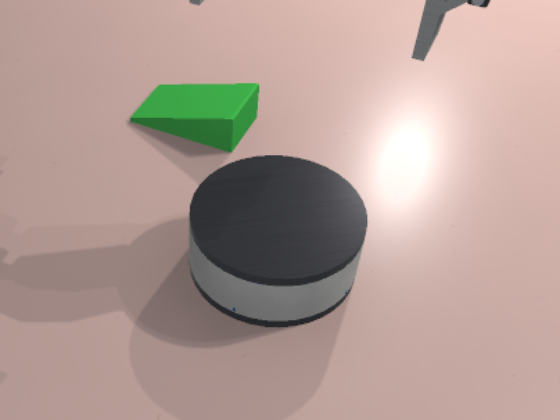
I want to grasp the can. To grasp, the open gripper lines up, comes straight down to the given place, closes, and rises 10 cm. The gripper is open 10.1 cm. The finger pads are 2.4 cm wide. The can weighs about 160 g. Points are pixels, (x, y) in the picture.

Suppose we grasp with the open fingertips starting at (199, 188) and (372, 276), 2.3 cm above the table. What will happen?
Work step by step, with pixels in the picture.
Way in: clear.
The fingers overlap it by 1.2 cm from their tips.
Width at the pads: 8.4 cm
Once gripped, the pads press on it head-on.
Weight: about 160 g
Center of mass: (274, 238), 0.2 cm horizontally from the middle of where it's gripped
The pads can hold that.
Answer: It's held firmly, and lifts cleanly.
